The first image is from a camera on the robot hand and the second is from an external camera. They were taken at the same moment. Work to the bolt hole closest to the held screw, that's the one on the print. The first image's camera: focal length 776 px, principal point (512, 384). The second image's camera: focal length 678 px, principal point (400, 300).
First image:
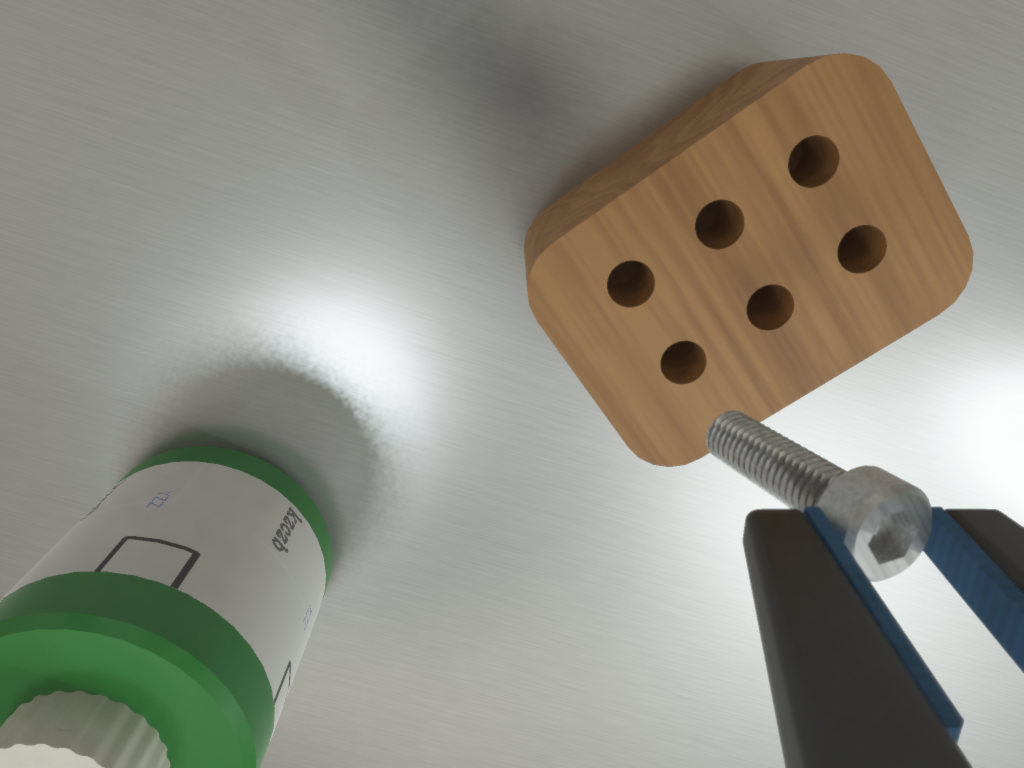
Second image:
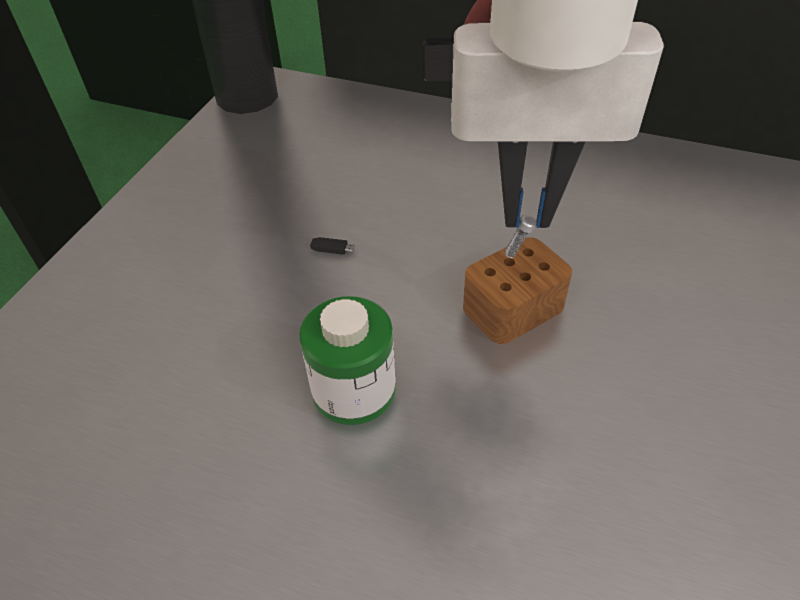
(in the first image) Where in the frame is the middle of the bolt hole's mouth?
(683, 362)
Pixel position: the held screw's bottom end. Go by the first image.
(727, 434)
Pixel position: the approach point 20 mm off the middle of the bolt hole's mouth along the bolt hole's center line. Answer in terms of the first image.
(708, 402)
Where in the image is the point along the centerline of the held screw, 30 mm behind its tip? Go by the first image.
(875, 525)
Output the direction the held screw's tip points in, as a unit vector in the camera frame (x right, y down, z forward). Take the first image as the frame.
[-0.32, -0.29, 0.90]
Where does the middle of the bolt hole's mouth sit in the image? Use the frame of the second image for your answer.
(505, 286)
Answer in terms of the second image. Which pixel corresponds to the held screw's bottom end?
(509, 254)
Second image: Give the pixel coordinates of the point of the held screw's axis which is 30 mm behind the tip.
(527, 223)
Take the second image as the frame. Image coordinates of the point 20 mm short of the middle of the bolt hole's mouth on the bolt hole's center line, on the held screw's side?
(508, 268)
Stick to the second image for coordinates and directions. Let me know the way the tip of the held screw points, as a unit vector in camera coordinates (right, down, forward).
[-0.30, 0.66, 0.69]
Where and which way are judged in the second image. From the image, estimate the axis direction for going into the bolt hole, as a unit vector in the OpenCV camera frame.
[0.03, 0.67, 0.75]
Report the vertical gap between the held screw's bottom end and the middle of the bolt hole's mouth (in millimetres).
34 mm
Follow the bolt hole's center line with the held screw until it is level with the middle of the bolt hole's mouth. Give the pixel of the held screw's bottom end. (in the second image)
(505, 286)
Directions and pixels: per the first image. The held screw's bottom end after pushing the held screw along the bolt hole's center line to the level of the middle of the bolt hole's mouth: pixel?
(681, 360)
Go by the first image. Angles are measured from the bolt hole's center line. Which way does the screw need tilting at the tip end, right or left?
Right
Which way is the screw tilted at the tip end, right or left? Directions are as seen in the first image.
Left
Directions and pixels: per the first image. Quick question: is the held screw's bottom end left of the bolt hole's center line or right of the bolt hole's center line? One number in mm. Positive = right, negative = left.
0
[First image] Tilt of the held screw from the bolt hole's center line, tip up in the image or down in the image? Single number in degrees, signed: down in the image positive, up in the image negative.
+3
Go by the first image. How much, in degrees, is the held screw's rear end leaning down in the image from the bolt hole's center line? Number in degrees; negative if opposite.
-3
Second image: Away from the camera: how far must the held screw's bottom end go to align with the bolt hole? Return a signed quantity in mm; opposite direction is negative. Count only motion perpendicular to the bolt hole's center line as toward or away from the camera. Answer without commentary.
0
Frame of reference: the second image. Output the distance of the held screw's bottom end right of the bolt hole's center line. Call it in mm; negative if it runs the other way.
0
